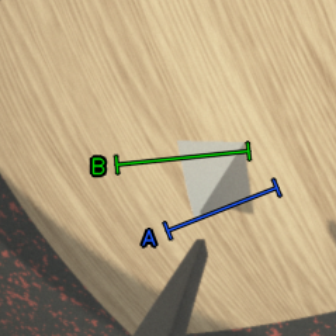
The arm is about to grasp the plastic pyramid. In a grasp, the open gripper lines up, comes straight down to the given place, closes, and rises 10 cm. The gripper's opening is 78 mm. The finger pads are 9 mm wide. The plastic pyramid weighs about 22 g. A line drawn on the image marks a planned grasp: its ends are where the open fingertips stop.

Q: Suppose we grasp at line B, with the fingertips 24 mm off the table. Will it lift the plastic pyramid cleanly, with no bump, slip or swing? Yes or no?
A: No
